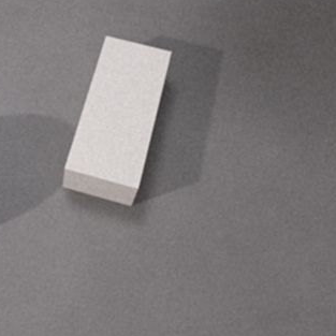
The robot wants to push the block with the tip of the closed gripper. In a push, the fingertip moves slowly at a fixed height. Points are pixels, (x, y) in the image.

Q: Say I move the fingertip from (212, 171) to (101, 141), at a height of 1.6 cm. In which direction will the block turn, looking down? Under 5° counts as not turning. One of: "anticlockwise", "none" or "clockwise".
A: clockwise
